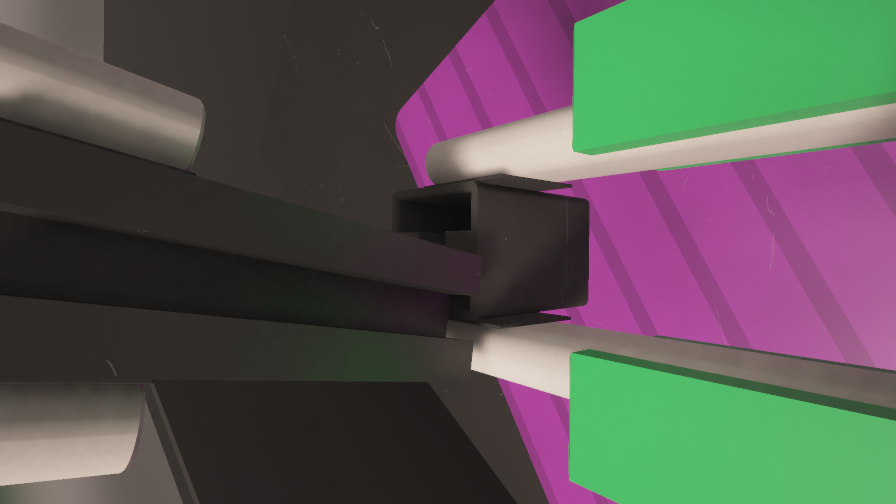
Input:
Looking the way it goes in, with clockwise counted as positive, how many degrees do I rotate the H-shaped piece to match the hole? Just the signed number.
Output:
+3
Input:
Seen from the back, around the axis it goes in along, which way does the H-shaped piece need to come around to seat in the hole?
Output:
Clockwise
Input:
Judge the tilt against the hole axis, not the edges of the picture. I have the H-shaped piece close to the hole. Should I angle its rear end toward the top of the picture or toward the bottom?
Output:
Bottom
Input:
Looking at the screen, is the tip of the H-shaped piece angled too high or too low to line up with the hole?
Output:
Too low
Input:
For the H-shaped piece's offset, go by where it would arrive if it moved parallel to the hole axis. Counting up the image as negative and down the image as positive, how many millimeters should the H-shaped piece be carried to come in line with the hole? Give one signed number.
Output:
-15 mm
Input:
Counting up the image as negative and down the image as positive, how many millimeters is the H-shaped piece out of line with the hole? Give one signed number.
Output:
+15 mm
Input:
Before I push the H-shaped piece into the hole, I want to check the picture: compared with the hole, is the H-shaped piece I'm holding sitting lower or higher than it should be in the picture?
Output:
lower
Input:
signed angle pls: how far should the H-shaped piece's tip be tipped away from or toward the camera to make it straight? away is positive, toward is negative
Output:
-2°
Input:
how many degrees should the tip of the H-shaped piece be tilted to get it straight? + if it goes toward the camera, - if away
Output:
+2°
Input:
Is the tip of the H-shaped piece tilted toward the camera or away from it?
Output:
away
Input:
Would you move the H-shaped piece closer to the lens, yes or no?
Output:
No
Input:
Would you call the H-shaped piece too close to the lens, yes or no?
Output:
Yes
